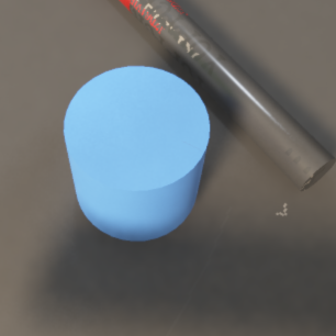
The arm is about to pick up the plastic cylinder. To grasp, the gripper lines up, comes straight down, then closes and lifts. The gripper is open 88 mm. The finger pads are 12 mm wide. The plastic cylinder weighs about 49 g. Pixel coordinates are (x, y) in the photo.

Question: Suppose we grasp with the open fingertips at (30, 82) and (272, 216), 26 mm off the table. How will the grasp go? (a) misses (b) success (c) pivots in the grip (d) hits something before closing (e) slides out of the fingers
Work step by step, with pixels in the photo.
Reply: Way in: clear.
The fingers overlap it by 12 mm from their tips.
Width at the pads: 42 mm
Once gripped, the pads press on it head-on.
Weight: about 49 g
Center of mass: (136, 155), 1 mm horizontally from the middle of where it's gripped
The pads can hold that.
Answer: b
